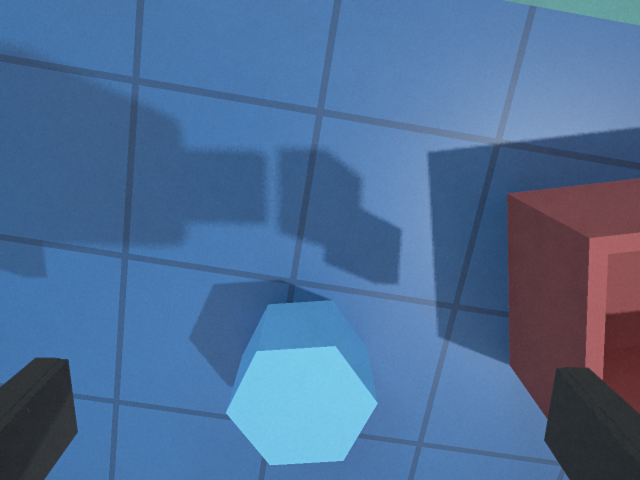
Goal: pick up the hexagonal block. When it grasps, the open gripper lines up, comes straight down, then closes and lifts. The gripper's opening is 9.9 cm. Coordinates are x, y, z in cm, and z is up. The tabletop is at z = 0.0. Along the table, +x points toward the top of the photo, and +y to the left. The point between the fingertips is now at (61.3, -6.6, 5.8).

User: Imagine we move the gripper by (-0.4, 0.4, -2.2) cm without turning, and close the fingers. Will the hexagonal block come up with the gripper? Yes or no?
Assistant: No

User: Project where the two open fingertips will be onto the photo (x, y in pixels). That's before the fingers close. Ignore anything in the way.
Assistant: (99, 359) and (492, 366)
